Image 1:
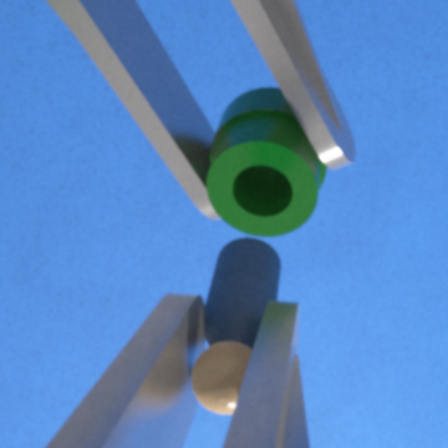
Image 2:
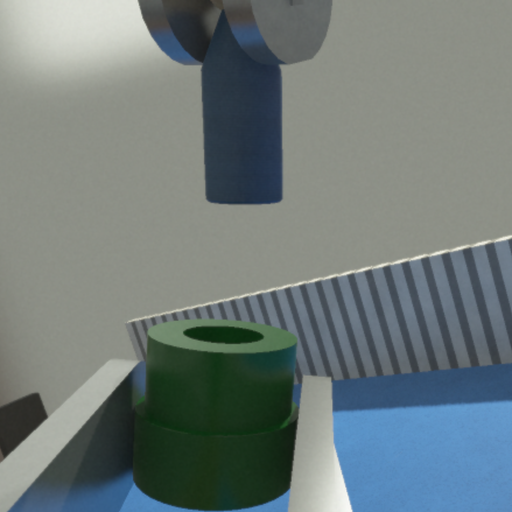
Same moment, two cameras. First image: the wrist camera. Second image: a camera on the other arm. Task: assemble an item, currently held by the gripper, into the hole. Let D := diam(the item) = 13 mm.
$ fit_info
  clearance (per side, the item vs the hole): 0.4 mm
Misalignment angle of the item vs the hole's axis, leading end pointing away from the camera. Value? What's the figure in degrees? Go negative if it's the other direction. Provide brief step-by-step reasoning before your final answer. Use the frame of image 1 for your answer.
If it were straight, the item would be seen about 38° from end-on
It's seen about 32° from end-on
Its tail end leans 38 - 32 = 6° towards the camera, so its leading end points away from the camera
Final answer: 6

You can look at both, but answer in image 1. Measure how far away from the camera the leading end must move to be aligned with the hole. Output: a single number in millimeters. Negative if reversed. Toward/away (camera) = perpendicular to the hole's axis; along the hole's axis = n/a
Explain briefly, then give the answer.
Image 1: leading end at (249, 263), hole at (262, 191)
Image 2: leading end at (244, 201), hole at (224, 334)
Let g be the gap along the axis, d the offset away from image 1's camera, and s the offset to the right in image 1
s ≈ 0.5 mm
In image 1 it looks 14.9 mm out along the axis: 0.54 g + 0.84 d = 14.9
In image 2 it looks 22.7 mm out along the axis: 0.98 g + 0.15 d + 0.17 s = 22.7
Solving: g = 22.6 mm, d = 3.2 mm
Final answer: -3.2
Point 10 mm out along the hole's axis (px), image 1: (257, 216)
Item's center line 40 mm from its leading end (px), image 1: (223, 400)
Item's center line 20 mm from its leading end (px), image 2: (241, 76)
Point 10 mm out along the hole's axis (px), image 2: (227, 276)
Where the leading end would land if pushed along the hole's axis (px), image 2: (236, 331)
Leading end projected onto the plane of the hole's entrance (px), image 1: (262, 203)
